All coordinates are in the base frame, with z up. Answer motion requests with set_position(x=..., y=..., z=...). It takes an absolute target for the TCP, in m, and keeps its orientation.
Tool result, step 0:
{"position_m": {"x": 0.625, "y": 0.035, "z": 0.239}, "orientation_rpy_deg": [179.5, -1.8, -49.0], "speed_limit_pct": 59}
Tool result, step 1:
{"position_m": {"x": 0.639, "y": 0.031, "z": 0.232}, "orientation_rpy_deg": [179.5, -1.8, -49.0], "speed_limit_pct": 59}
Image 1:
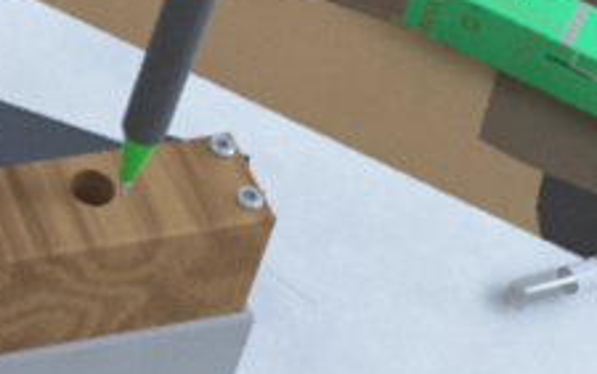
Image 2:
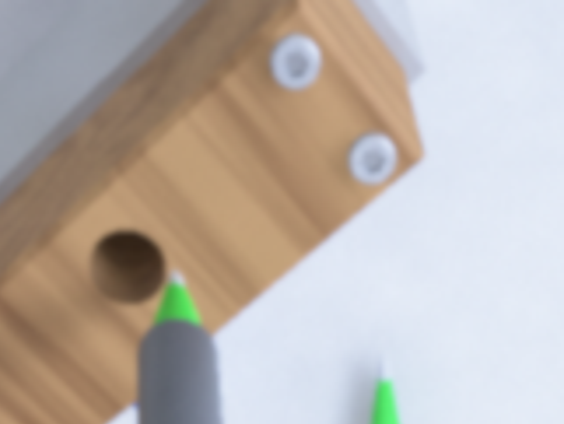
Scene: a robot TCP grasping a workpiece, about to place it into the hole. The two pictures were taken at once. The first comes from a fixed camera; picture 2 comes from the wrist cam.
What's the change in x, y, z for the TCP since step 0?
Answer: {"x": 0.014, "y": -0.004, "z": -0.007}
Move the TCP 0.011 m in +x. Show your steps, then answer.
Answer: Now at {"x": 0.639, "y": 0.031, "z": 0.232}
Move by {"x": 0.011, "y": 0.000, "z": 0.000}
x: 0.639 + 0.011 = 0.650
y: 0.031 + 0.000 = 0.031
z: 0.232 + 0.000 = 0.232
=> set_position(x=0.650, y=0.031, z=0.232)
